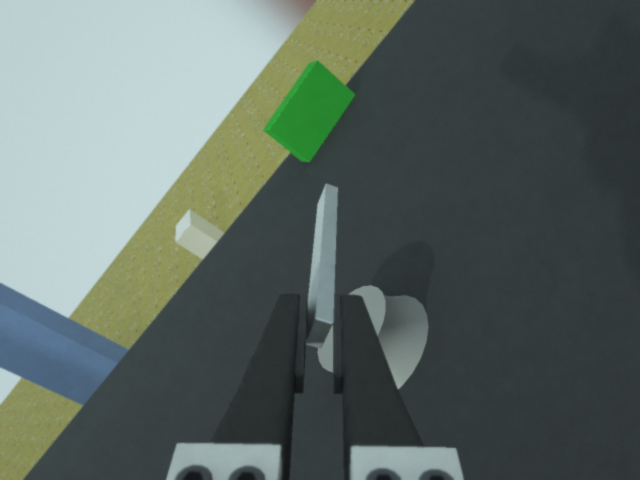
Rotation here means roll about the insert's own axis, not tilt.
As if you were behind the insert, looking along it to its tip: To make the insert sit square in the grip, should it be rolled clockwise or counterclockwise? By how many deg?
Counterclockwise, 19°

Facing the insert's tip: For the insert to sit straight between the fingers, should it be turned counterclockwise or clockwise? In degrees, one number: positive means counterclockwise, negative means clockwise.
-19

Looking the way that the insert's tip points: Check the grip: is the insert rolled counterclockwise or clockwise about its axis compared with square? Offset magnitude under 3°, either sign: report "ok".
Clockwise
